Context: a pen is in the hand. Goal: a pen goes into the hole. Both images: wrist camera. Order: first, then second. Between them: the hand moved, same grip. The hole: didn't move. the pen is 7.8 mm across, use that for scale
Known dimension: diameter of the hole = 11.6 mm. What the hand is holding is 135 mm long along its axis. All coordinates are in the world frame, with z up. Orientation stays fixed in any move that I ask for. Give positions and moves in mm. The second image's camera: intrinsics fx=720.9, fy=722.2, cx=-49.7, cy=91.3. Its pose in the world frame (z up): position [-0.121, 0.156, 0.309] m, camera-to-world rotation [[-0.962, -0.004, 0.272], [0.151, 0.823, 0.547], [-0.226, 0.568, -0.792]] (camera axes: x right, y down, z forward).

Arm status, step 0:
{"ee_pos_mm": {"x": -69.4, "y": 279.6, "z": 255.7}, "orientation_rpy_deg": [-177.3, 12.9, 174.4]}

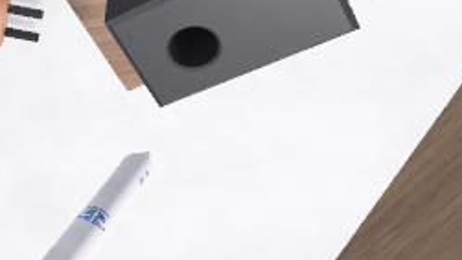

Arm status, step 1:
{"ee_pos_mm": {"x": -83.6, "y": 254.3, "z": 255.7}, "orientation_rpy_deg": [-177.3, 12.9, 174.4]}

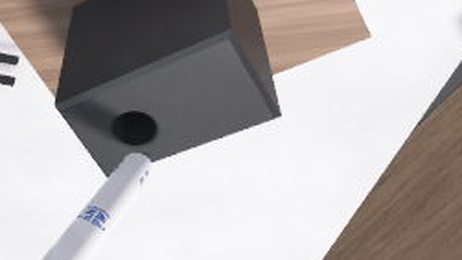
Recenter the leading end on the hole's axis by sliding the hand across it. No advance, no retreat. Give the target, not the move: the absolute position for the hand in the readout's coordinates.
{"x": -79.9, "y": 249.9, "z": 255.7}
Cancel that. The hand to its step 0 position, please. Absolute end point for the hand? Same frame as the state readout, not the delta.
{"x": -69.4, "y": 279.6, "z": 255.7}
